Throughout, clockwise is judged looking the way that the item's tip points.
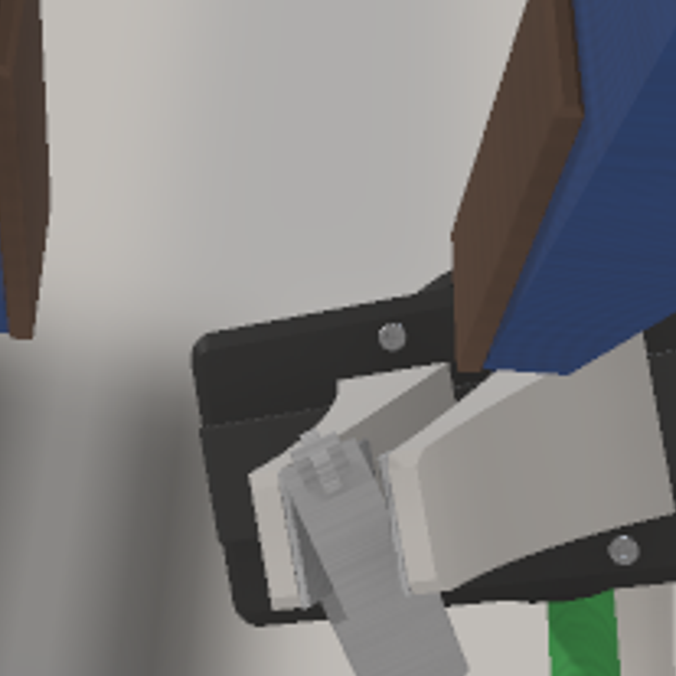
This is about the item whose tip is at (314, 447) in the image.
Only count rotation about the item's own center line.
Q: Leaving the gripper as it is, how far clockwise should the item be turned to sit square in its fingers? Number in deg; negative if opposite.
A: -23.7
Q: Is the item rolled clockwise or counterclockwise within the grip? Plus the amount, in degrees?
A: Clockwise, 23.7 deg
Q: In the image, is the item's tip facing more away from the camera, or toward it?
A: Toward
